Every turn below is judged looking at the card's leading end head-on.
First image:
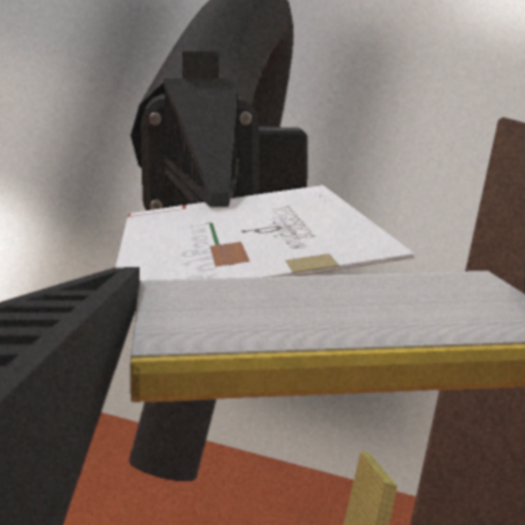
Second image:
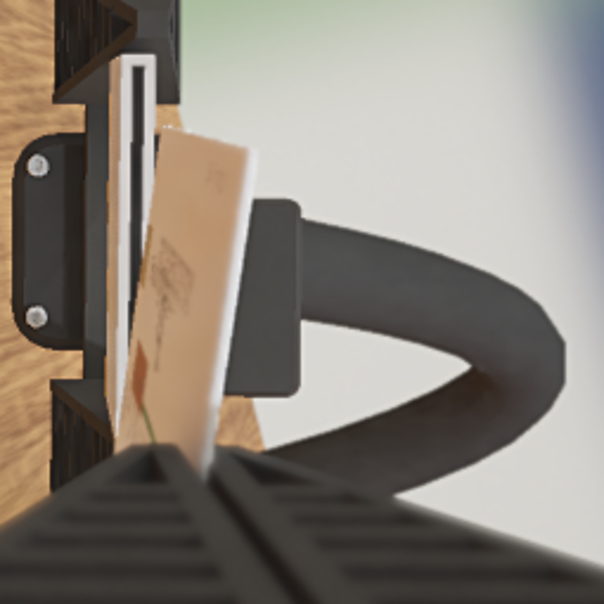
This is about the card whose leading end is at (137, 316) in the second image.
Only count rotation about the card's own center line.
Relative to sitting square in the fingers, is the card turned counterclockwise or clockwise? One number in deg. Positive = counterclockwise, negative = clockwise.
7

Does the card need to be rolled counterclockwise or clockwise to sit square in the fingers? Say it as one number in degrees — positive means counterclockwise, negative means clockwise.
-7

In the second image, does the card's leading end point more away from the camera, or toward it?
Away
